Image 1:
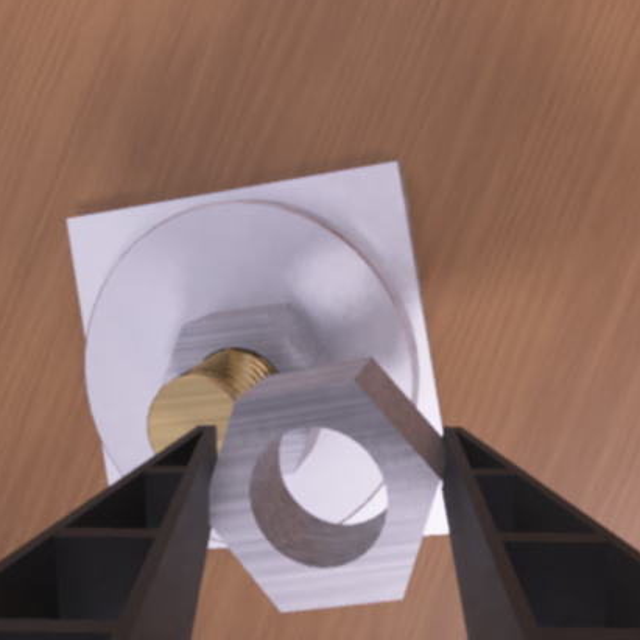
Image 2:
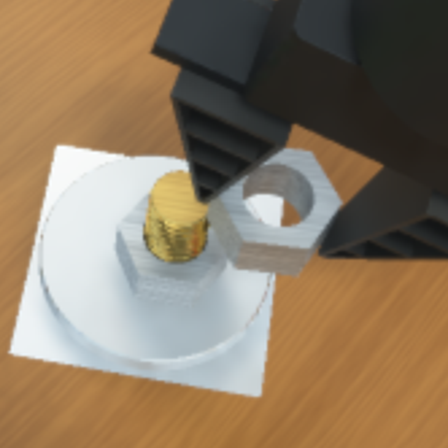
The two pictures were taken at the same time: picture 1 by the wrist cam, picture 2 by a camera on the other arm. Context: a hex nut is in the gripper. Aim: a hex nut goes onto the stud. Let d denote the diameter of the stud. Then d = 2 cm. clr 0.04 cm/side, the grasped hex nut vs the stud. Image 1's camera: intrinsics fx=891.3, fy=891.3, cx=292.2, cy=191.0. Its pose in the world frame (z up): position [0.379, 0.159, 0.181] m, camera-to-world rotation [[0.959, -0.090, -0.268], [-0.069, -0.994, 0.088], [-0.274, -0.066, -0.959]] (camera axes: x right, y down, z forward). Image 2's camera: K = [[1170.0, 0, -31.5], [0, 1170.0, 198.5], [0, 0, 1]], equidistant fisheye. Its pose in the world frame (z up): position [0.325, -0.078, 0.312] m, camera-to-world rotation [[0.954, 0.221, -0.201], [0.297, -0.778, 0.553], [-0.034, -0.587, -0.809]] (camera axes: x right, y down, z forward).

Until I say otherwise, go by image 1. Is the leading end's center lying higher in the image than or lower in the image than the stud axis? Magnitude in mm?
lower, 2.3 mm

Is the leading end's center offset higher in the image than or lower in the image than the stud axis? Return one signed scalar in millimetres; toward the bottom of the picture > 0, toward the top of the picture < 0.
2.3
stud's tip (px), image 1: (195, 429)
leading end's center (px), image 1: (339, 461)
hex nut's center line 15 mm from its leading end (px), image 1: (319, 492)
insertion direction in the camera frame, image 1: [0.26, -0.02, 0.97]
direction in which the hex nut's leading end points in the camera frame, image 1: [0.25, -0.02, 0.97]
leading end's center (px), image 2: (267, 224)
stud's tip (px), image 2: (182, 196)
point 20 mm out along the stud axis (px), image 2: (189, 160)
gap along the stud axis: 3.3 mm
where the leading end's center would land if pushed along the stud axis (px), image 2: (266, 230)
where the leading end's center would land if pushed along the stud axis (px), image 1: (343, 455)
